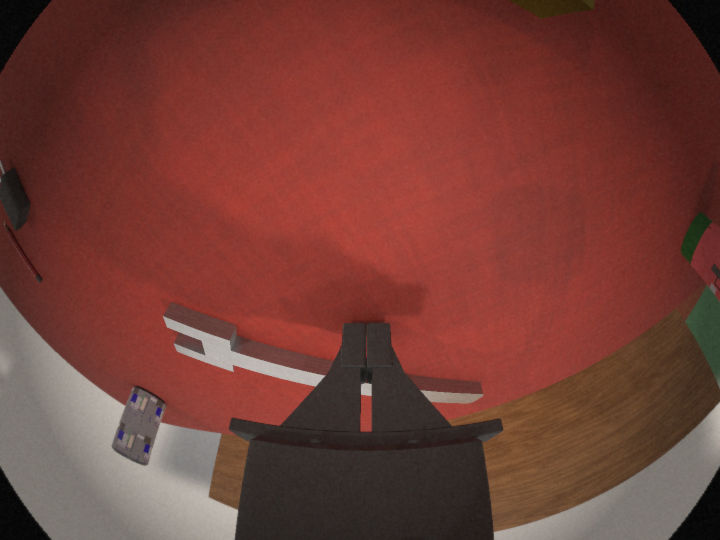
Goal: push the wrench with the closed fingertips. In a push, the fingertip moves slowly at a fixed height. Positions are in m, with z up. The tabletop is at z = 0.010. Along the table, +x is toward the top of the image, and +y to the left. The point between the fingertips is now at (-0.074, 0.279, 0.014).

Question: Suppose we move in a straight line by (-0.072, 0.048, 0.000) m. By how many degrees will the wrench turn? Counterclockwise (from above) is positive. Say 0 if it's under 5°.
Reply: 20
